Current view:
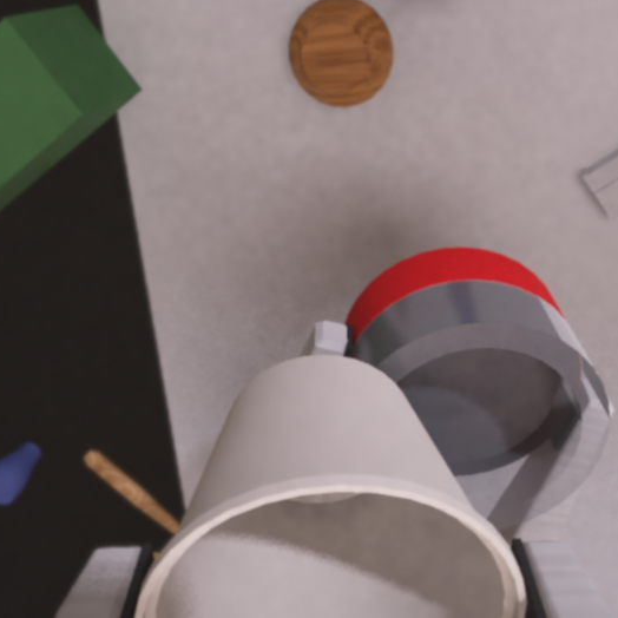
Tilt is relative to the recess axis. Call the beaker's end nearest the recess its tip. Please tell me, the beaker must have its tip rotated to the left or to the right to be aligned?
To the right.
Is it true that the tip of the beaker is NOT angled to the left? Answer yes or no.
no
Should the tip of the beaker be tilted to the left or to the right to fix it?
The tip should be tilted to the right.
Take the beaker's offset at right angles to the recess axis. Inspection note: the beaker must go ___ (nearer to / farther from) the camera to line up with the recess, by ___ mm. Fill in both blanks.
Farther from, 14.1 mm
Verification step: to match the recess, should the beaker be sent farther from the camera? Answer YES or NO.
YES
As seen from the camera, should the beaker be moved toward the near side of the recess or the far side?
far
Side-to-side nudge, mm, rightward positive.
30.8 mm
